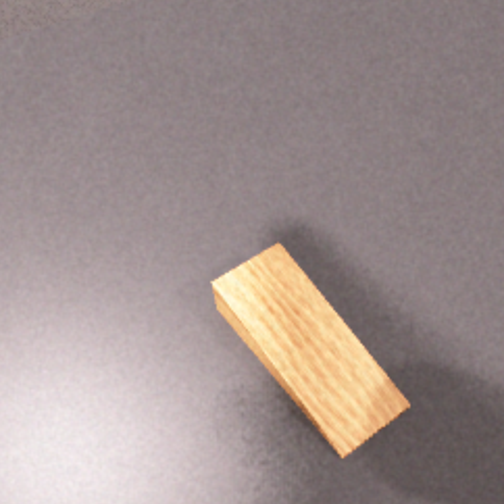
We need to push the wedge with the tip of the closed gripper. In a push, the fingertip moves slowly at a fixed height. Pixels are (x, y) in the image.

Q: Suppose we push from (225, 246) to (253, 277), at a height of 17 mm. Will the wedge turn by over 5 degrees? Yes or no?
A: No
